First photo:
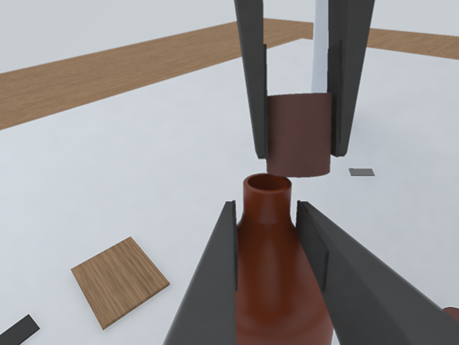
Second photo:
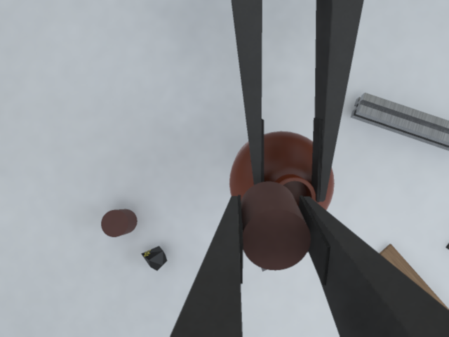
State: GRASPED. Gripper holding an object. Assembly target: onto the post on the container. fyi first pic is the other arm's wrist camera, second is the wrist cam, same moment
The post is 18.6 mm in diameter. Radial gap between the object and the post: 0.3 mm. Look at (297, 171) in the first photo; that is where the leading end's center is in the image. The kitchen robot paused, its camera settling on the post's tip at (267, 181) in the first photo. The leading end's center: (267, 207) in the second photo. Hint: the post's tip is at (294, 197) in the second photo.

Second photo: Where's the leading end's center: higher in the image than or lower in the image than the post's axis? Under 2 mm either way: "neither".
Lower
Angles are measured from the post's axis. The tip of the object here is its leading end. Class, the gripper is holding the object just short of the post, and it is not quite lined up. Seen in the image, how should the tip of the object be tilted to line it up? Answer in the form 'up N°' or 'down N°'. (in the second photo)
down 12°
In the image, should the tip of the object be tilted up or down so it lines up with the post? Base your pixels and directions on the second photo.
down
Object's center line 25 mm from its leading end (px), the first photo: (297, 105)
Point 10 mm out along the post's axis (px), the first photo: (268, 157)
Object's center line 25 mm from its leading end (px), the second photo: (274, 235)
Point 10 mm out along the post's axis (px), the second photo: (298, 202)
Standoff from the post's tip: 2.6 mm
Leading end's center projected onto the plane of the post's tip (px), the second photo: (267, 205)
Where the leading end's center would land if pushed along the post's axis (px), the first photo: (297, 177)
